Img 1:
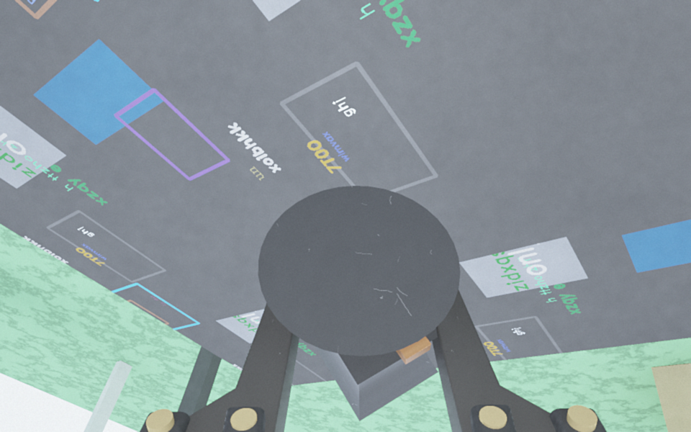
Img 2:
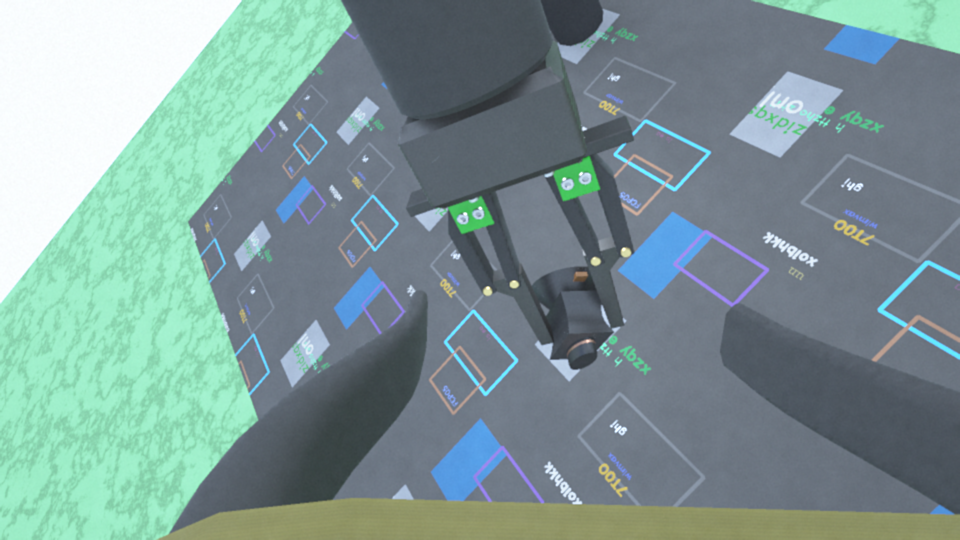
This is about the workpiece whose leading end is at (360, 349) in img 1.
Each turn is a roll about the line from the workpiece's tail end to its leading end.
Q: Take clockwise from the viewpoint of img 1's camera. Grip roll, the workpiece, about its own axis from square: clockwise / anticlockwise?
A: Anticlockwise

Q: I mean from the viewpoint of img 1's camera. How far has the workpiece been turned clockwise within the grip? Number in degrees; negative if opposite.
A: -31

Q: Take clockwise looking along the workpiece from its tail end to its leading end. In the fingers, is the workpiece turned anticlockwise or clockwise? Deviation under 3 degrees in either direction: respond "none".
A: Anticlockwise

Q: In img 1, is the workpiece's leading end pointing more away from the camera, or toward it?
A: Away
